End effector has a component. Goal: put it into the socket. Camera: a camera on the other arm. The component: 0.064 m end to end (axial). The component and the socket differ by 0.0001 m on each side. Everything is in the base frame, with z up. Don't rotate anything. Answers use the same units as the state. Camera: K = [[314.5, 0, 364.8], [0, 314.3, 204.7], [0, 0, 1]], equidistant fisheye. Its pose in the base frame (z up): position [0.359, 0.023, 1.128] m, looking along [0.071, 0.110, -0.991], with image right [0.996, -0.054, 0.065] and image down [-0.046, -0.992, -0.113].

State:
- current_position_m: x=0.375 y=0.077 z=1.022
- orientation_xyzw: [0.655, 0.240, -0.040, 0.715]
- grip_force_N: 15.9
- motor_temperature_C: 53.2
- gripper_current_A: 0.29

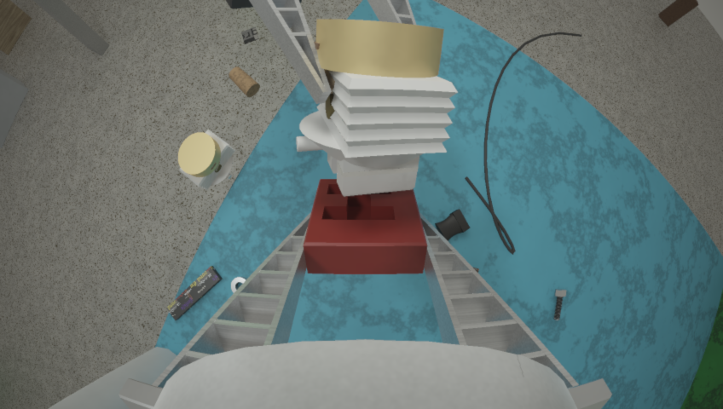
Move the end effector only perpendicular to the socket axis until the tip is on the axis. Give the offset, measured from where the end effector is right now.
x=-0.004 y=0.000 z=0.000

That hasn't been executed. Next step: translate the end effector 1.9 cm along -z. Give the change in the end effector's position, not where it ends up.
x=0.000 y=0.000 z=-0.019
